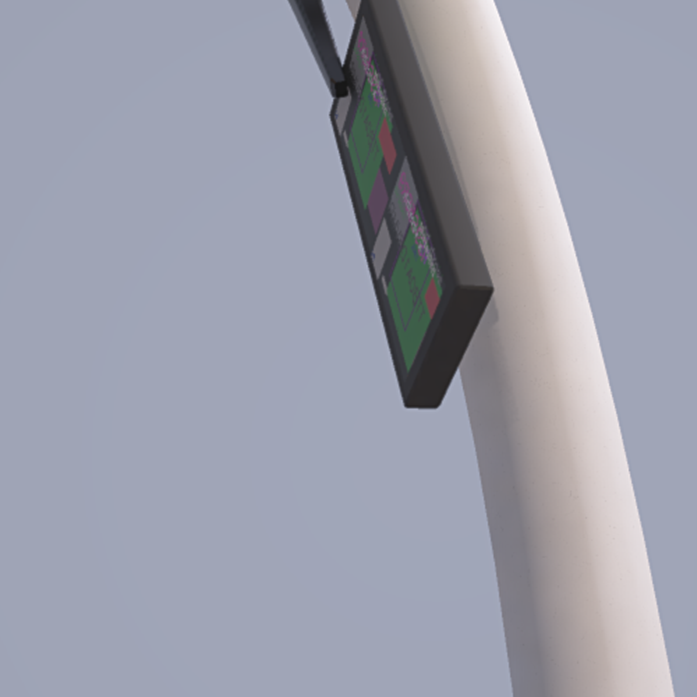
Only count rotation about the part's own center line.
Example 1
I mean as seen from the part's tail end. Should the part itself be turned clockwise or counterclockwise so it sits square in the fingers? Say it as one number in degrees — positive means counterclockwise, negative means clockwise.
-19
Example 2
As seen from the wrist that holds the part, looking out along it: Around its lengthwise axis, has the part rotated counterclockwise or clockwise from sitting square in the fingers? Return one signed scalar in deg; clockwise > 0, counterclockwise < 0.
-19
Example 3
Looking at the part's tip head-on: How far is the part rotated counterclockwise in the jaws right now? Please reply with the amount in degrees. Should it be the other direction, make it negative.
-19
